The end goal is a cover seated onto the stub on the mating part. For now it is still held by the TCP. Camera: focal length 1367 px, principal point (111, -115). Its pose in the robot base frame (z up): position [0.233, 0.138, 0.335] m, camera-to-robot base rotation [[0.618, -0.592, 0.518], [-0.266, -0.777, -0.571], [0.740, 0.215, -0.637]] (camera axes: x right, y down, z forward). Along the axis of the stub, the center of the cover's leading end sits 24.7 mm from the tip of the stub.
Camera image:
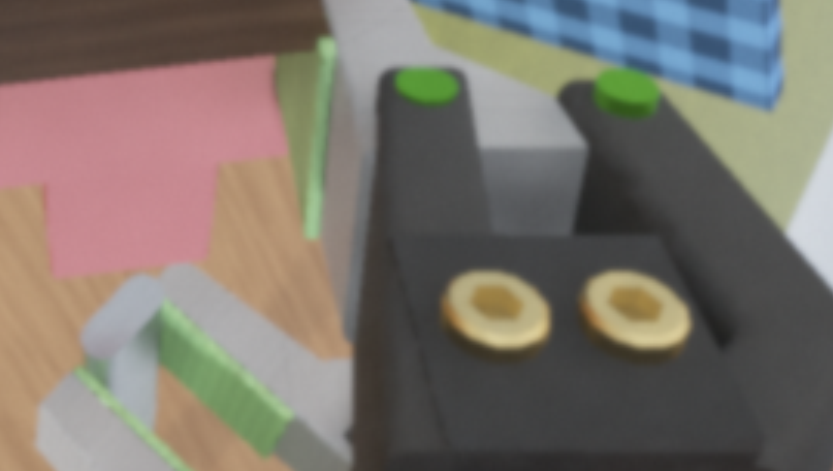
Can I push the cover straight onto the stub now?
No. Twist the cover 41 degrees anticlockwise, as seen from its rear end. Then slide it straight on.
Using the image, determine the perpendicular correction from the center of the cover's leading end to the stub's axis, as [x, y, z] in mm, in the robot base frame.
[0.0, 0.0, 0.0]
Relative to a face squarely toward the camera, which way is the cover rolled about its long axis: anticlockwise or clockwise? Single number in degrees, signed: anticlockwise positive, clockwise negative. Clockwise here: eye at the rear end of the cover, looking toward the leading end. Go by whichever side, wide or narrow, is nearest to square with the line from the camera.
9
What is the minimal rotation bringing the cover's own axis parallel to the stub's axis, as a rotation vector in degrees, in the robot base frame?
[0, 0, 0]
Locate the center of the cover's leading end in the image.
(124, 229)
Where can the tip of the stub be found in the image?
(123, 315)
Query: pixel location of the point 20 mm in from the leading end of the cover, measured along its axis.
(125, 142)
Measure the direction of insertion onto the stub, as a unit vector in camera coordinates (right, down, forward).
[0.00, 0.66, 0.75]
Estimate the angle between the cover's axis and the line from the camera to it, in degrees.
27
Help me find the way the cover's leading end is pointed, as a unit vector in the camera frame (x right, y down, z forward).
[0.00, 0.66, 0.75]
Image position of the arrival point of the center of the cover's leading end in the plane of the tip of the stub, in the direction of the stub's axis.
(122, 316)
